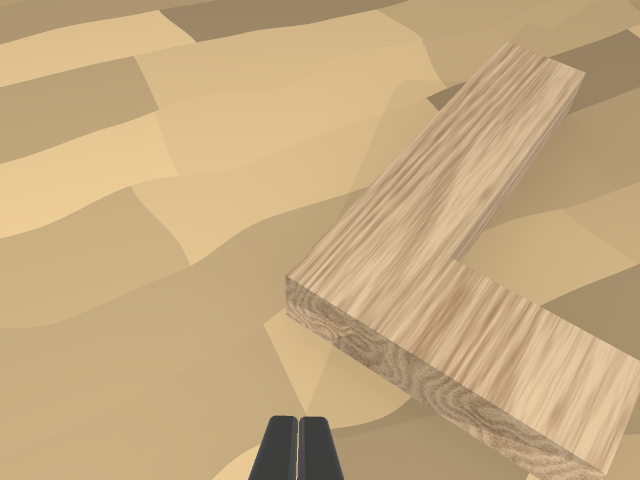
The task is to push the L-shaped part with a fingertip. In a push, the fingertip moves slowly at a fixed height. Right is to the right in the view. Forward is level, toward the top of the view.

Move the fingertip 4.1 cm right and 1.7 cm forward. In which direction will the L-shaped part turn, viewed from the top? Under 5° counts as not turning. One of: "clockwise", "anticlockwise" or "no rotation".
anticlockwise

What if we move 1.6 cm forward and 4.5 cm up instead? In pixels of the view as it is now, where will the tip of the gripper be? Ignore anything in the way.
(303, 231)
